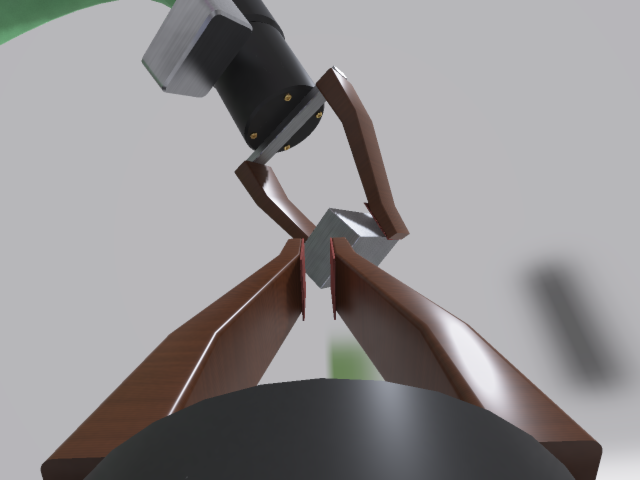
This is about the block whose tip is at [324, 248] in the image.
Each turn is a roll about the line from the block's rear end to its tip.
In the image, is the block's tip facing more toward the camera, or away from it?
toward
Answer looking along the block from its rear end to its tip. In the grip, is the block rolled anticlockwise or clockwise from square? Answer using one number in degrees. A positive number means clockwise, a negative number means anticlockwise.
16
